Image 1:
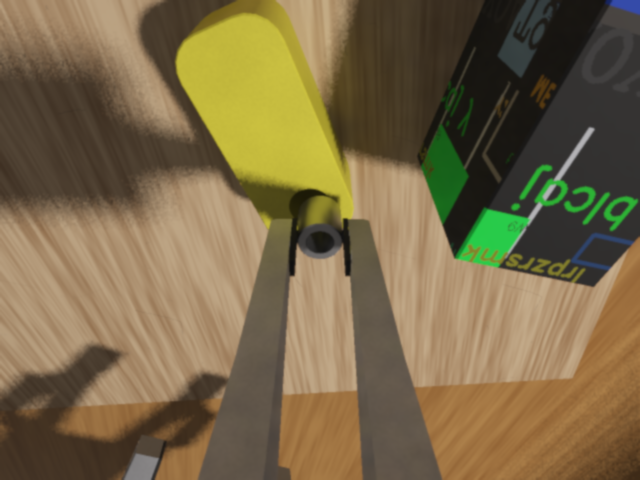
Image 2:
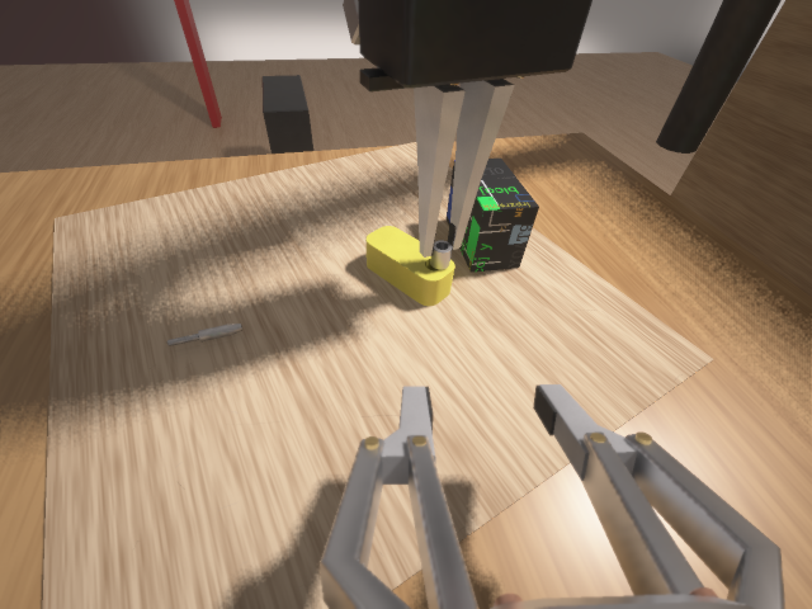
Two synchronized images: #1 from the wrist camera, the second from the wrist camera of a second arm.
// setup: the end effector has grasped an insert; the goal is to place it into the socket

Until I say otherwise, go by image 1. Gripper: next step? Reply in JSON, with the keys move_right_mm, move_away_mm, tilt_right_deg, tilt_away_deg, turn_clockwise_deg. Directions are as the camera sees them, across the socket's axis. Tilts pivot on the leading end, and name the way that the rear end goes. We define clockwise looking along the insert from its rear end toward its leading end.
{"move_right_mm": -3.0, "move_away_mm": -1.5, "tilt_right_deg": 0, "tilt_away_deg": 0, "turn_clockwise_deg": 0}
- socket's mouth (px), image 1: (310, 206)
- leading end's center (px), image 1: (319, 213)
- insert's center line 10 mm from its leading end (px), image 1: (319, 233)
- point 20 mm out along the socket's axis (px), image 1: (309, 248)
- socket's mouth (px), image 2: (434, 264)
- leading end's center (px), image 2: (439, 263)
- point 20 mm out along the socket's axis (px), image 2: (437, 240)
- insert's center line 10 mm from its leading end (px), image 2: (441, 251)
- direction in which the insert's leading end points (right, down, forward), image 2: [-0.04, 0.70, 0.71]
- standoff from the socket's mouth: 0.0014 m
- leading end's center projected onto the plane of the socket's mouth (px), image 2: (439, 264)
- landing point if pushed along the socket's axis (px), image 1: (319, 211)
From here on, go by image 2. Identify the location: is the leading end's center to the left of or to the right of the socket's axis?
right
